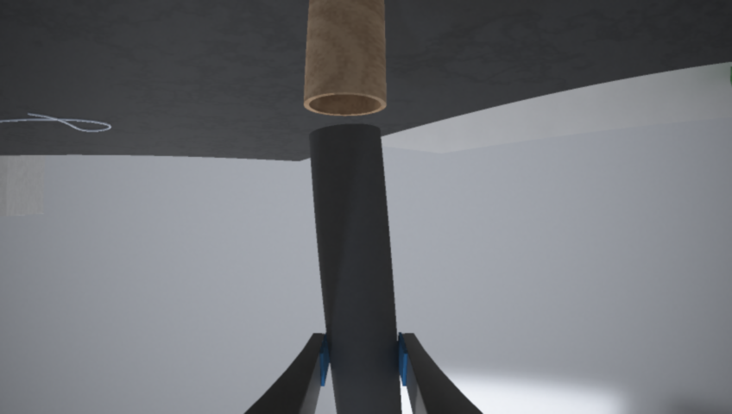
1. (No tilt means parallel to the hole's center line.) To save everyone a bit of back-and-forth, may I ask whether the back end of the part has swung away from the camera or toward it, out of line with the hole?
Toward
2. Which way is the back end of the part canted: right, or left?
It's canted right.
